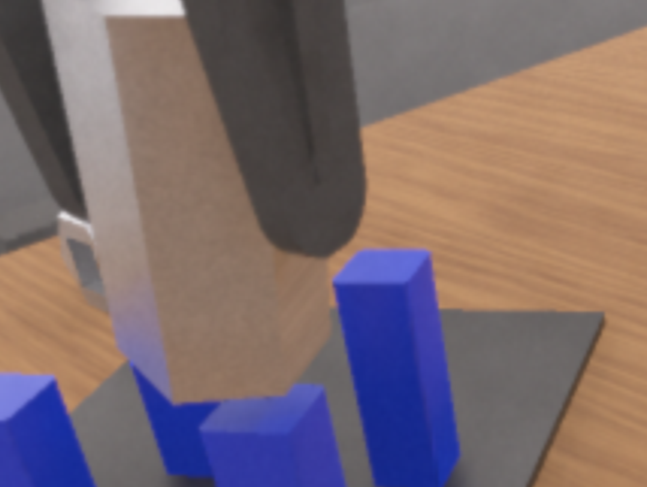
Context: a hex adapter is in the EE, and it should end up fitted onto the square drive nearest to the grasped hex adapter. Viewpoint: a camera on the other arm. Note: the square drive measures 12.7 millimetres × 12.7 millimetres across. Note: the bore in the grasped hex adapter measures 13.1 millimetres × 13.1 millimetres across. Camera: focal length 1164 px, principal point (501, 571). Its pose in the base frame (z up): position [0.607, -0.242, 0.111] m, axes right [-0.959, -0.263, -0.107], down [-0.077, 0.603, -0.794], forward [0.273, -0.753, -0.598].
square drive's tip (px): (262, 407)
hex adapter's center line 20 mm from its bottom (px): (207, 202)
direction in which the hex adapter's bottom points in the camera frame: [-0.07, 0.67, 0.74]
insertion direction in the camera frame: [0.11, 0.79, 0.60]
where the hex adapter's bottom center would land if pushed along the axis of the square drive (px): (240, 396)
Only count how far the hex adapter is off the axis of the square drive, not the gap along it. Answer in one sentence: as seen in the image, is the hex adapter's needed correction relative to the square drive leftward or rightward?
Its needed correction is rightward.
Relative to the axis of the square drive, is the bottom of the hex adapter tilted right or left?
left
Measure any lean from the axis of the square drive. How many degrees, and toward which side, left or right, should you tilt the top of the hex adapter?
6 degrees, left
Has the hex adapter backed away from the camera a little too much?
Yes
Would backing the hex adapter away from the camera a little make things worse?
Yes
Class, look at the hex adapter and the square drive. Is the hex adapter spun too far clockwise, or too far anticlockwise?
clockwise
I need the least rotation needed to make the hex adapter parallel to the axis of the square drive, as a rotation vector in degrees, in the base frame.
[8, 12, 0]
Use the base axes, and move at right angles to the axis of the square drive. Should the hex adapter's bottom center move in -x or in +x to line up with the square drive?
-x
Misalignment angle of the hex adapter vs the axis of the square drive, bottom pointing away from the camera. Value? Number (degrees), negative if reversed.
13
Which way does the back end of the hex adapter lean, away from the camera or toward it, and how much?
Toward the camera, 13 degrees.
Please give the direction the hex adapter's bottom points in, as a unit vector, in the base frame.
[0.21, -0.13, -0.97]
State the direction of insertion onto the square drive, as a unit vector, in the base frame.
[0.00, 0.00, -1.00]
